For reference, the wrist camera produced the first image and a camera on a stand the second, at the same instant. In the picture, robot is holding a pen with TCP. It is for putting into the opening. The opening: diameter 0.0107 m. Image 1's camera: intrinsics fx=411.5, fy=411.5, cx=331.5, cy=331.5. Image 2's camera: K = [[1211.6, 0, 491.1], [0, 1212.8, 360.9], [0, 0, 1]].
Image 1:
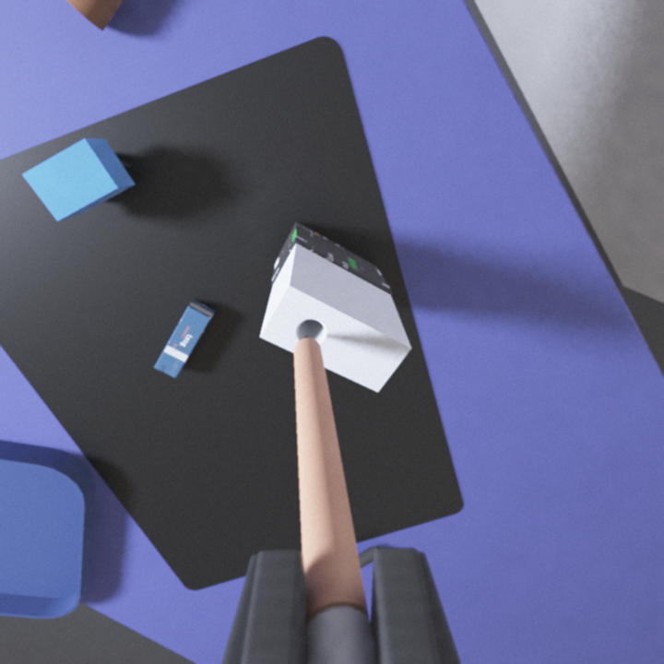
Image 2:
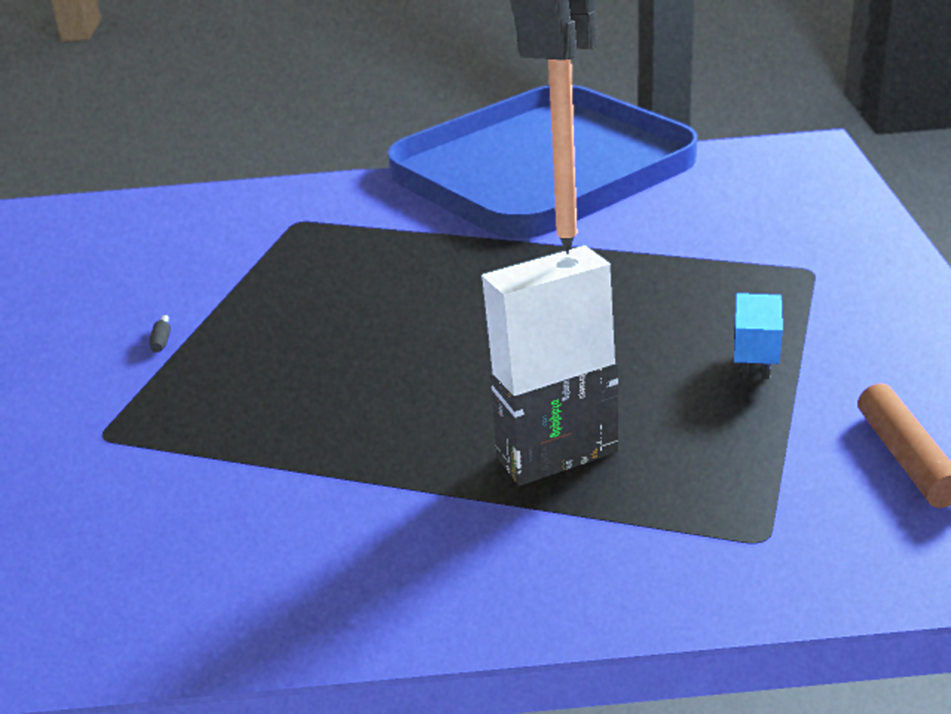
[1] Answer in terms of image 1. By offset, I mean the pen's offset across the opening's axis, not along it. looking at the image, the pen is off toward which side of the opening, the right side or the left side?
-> the left side
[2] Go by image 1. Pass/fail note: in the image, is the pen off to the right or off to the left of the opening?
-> Off to the left
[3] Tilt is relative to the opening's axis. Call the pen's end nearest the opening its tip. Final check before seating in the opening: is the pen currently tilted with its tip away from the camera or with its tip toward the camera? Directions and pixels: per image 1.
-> It is tilted with its tip 5° away from the camera.
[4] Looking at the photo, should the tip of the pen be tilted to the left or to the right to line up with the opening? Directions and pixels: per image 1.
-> To the right.
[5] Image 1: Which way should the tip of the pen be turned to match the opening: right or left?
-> Right
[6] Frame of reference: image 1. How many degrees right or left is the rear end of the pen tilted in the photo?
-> 4° right.
